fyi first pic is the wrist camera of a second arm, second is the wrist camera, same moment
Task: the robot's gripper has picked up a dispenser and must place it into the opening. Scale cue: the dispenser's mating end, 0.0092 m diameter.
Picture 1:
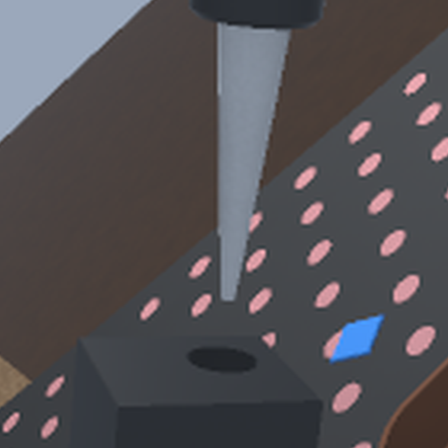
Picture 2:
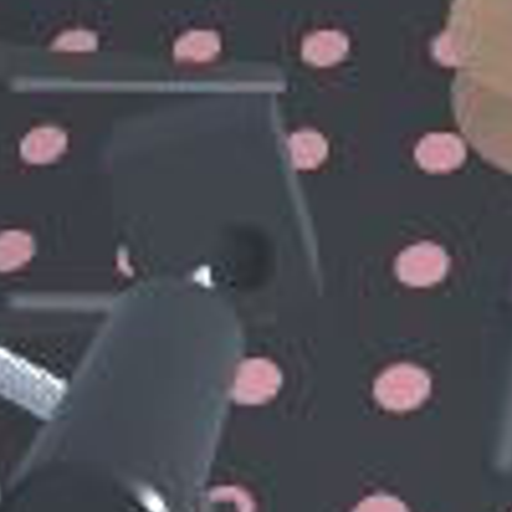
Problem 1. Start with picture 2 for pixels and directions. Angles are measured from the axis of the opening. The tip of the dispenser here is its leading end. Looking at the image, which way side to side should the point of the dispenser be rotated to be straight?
Left
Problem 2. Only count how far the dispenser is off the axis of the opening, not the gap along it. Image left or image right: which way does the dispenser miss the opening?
Image left
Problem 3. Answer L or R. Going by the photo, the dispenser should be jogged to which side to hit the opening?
R
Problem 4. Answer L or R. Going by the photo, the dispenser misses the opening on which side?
L
